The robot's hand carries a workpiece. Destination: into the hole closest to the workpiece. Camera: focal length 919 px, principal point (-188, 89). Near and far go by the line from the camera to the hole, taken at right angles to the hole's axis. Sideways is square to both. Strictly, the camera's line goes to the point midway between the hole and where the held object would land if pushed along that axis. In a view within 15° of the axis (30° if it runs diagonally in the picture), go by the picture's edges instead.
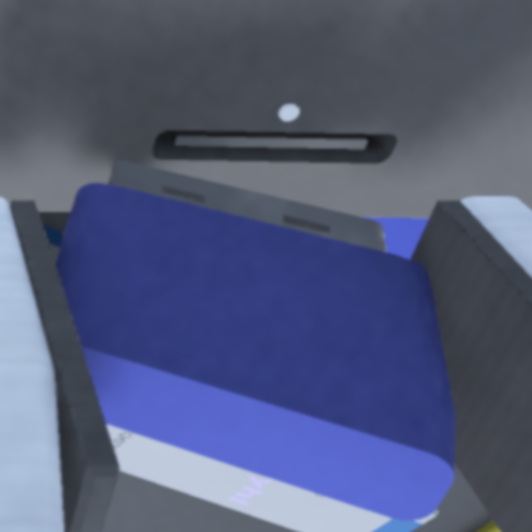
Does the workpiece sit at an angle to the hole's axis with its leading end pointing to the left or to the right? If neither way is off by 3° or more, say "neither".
right
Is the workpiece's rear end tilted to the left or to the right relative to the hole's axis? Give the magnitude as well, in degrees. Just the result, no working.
left, 18°
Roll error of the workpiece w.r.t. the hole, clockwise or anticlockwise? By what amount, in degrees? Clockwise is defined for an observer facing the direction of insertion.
anticlockwise, 1°
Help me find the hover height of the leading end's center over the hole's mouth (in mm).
7 mm
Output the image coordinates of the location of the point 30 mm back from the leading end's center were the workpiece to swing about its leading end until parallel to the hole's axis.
(380, 450)
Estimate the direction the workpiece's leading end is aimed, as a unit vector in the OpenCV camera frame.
[0.39, -0.51, 0.77]
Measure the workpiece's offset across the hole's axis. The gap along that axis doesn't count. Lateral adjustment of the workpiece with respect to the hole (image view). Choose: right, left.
Right
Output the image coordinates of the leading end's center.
(239, 202)
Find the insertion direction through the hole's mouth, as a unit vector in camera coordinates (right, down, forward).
[0.00, -0.57, 0.82]
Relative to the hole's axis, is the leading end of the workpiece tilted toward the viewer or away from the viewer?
away
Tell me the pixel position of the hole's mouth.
(274, 147)
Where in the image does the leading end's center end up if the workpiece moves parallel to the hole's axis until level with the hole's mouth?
(216, 162)
